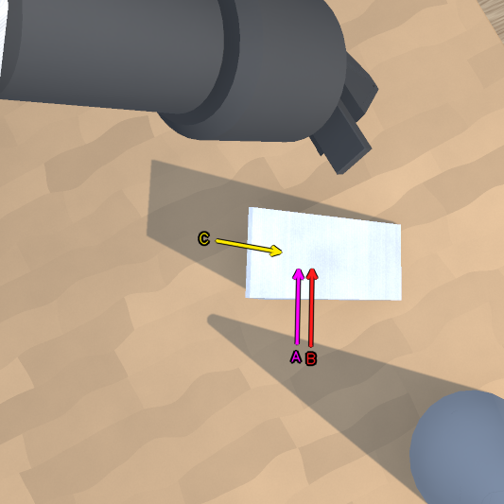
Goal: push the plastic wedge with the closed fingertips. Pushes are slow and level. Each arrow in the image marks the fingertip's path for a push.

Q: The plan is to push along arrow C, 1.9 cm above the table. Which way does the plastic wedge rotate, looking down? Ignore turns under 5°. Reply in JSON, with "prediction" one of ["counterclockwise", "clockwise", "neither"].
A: {"prediction": "neither"}

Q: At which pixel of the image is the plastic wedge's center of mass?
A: (311, 259)

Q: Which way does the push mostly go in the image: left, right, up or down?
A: right
